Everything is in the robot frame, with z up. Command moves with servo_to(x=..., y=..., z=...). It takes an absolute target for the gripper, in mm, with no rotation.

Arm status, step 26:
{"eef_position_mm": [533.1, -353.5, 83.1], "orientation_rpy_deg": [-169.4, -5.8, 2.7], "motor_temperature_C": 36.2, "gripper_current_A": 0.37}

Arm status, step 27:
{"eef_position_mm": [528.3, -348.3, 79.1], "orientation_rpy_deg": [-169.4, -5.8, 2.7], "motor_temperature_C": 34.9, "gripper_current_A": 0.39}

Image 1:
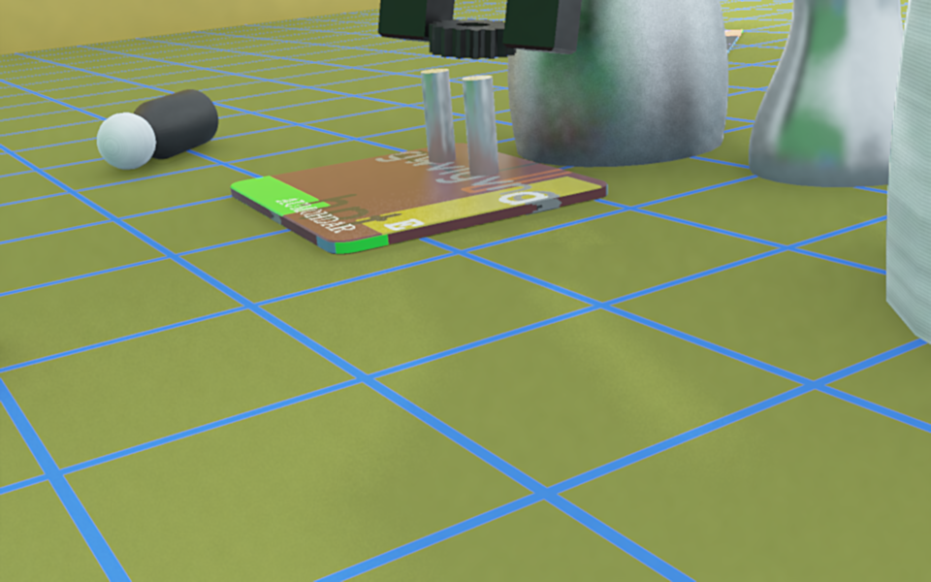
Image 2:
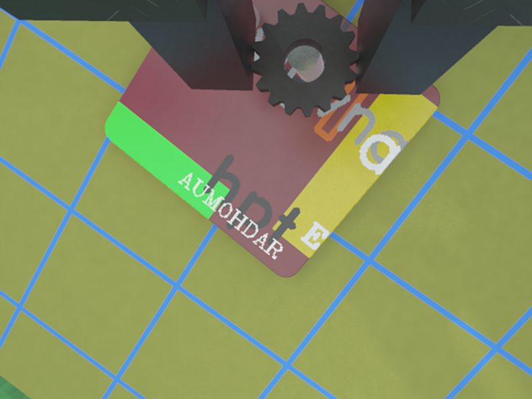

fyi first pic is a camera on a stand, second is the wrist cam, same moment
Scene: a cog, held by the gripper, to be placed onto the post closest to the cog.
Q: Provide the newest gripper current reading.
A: 0.39 A
